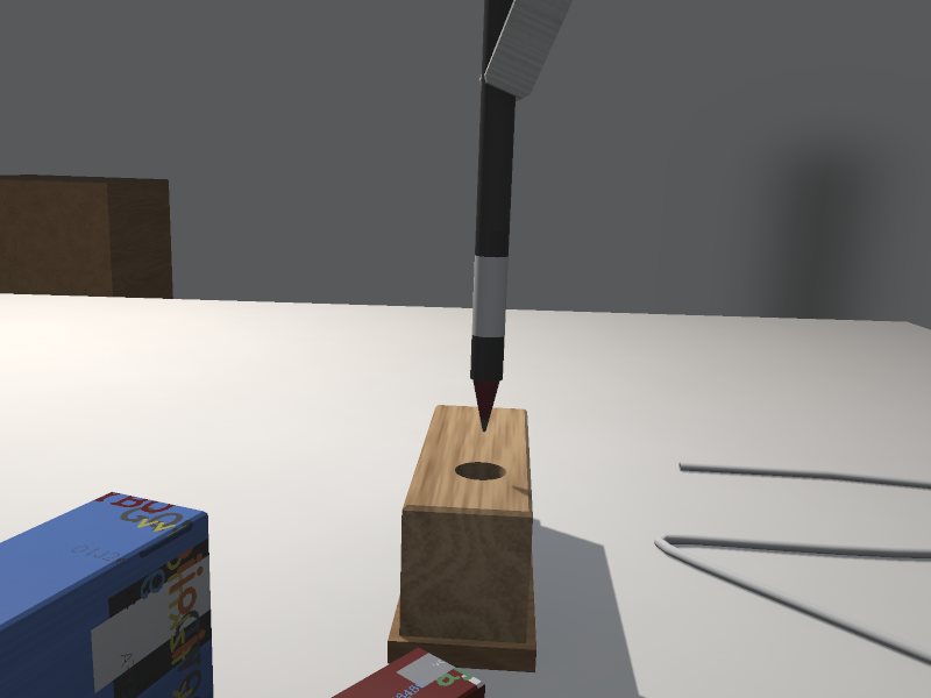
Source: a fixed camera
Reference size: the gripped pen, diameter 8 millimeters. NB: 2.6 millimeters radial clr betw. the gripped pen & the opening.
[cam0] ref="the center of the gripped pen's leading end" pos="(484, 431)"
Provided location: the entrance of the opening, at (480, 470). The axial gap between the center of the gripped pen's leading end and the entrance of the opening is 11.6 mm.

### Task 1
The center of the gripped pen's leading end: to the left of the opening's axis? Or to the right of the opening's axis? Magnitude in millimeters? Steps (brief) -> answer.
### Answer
Leading end at (484, 431), opening at (480, 470)
Gap along the axis ≈ 11.6 mm
Pushed straight in, it lands at (482, 475)
Its miss has a component of 2.0 px to the right
Scale that way ≈ 3.93 px/mm
Offset = 2.0 / 3.93 = 0.5 mm
Final answer: right, 0.5 mm

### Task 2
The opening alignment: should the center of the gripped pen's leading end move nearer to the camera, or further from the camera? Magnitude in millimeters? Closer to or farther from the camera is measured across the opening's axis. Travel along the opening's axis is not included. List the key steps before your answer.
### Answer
Leading end at (484, 431), opening at (480, 470)
Gap along the axis ≈ 11.6 mm
Pushed straight in, it lands at (482, 475)
Its miss has a component of 4.3 px nearer to the camera
Scale that way ≈ 1.39 px/mm
Offset = 4.3 / 1.39 = 3.1 mm
Final answer: further, 3.1 mm

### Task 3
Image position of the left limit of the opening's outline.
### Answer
(454, 469)

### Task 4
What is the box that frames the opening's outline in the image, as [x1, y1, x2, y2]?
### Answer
[454, 462, 506, 480]

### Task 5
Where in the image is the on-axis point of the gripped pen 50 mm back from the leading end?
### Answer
(492, 230)

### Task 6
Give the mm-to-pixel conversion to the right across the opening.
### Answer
3.9

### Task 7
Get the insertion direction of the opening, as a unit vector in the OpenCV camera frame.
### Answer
[-0.04, 0.98, 0.21]

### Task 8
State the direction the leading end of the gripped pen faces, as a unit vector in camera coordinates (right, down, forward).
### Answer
[-0.04, 0.98, 0.21]

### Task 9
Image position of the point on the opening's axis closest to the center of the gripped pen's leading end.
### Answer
(482, 427)
